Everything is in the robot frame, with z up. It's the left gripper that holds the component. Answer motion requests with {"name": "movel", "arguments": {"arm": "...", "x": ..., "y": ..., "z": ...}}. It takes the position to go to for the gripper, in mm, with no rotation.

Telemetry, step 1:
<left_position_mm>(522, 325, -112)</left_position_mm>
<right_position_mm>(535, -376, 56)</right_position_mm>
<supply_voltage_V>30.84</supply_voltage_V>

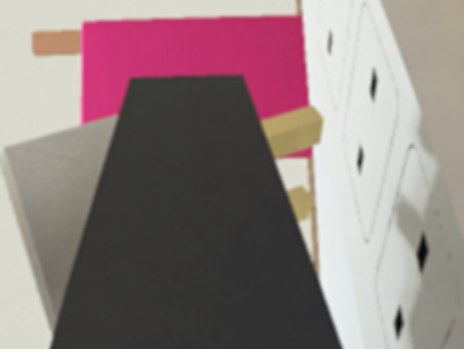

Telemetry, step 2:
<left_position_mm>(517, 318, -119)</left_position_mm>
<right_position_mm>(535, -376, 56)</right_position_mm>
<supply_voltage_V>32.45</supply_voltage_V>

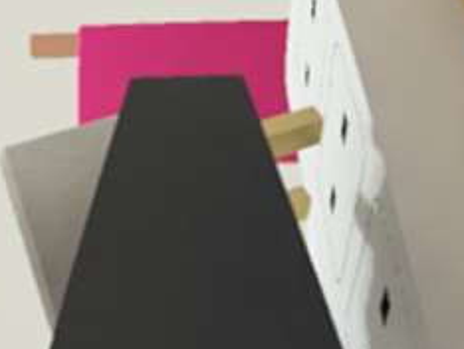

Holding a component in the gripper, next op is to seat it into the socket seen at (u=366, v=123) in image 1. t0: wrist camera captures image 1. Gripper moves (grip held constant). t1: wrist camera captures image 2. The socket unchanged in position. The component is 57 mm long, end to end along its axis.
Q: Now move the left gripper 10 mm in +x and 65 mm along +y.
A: {"name": "movel", "arguments": {"arm": "left", "x": 527, "y": 383, "z": -119}}
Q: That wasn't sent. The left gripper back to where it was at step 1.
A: {"name": "movel", "arguments": {"arm": "left", "x": 522, "y": 325, "z": -112}}
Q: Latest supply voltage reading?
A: 32.45 V
